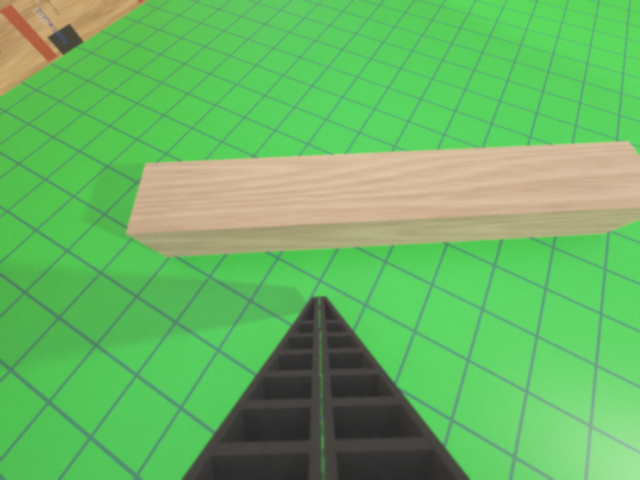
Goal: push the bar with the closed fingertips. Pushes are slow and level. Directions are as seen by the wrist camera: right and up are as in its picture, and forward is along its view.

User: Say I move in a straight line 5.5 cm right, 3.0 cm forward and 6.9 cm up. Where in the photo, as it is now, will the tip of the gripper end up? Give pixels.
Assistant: (411, 178)

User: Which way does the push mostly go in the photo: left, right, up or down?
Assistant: up

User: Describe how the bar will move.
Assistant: It slides along with almost no turn.

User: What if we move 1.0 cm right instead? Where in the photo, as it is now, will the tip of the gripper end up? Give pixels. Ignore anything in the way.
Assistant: (339, 306)
